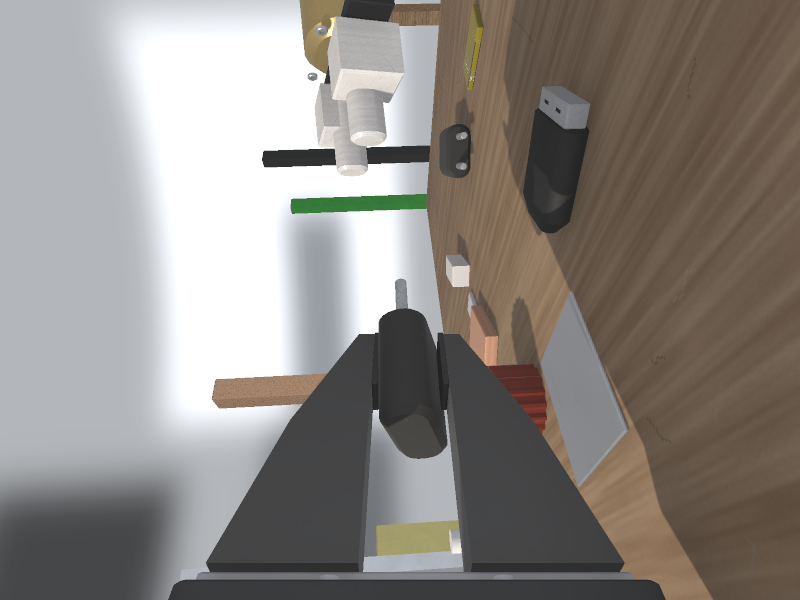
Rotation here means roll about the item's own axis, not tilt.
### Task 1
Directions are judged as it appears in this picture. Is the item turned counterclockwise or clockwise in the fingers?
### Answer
counterclockwise
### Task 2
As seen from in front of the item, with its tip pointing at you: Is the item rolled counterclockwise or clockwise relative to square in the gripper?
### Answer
clockwise
